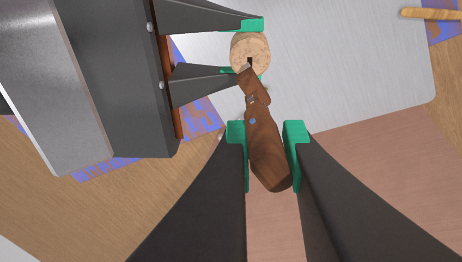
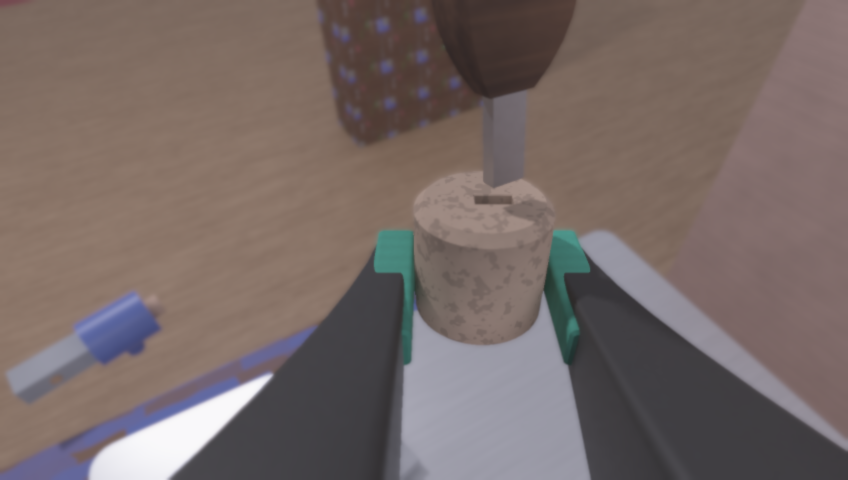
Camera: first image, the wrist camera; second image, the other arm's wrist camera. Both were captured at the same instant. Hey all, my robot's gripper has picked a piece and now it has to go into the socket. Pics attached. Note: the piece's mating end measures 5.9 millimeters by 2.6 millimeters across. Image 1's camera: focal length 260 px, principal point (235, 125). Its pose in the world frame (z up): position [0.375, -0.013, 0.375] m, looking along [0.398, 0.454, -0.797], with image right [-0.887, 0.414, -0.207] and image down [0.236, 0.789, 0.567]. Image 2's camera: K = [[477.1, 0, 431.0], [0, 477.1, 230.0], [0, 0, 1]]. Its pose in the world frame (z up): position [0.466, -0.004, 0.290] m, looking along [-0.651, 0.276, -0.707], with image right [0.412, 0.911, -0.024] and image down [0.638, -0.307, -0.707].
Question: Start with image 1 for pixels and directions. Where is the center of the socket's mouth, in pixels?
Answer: (249, 62)
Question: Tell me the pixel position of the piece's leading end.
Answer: (248, 67)
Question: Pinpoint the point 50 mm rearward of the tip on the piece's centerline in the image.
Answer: (259, 113)
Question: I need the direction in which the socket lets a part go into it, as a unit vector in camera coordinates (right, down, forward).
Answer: [0.01, -0.60, 0.80]
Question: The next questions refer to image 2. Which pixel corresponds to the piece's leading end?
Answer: (503, 180)
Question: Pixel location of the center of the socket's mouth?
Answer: (494, 199)
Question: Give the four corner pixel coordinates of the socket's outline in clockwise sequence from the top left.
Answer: (474, 194), (512, 194), (514, 203), (475, 203)
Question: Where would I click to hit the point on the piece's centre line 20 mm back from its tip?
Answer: (505, 45)
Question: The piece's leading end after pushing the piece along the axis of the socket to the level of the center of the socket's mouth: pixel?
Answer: (501, 201)
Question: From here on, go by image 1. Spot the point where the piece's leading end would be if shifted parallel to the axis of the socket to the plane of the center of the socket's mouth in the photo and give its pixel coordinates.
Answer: (248, 64)
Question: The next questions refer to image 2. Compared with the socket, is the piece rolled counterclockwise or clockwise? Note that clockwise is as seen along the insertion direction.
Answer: Counterclockwise
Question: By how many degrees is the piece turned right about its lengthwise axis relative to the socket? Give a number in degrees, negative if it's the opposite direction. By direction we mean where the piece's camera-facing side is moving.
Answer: 31
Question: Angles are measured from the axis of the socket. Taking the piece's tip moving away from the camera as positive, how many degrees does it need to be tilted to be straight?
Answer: 2°
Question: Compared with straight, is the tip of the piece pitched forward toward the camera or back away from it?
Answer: The tip is pitched forward toward the camera.
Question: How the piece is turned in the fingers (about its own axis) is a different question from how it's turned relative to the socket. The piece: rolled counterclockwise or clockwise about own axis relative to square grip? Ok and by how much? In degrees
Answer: Counterclockwise, 32°
